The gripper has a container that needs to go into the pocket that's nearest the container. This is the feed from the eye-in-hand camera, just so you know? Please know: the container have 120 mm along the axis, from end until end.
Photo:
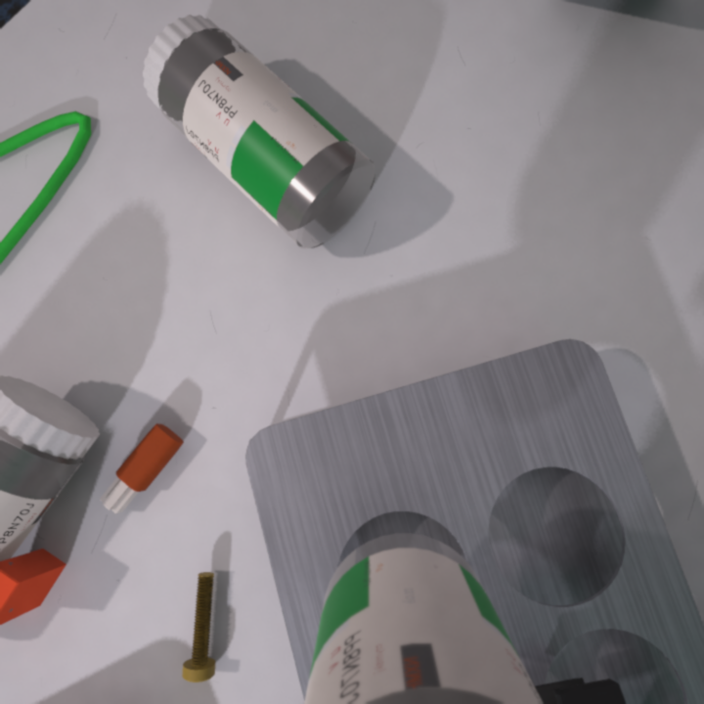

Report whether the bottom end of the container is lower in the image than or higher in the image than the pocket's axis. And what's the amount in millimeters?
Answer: 1.5 mm higher

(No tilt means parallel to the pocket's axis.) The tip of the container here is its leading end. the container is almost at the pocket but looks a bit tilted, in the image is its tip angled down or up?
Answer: its tip is angled up.

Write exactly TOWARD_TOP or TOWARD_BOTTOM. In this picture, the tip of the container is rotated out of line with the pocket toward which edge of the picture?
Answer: TOWARD_TOP
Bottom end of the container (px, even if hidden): (404, 613)
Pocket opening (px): (403, 580)
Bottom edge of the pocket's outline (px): (404, 653)
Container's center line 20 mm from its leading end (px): (409, 644)
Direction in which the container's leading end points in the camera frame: [0.04, 0.02, 1.00]
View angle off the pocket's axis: 14°
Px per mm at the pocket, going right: 2.3
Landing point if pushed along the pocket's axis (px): (398, 577)
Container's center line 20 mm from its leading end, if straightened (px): (408, 634)
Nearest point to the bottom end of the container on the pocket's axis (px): (411, 618)
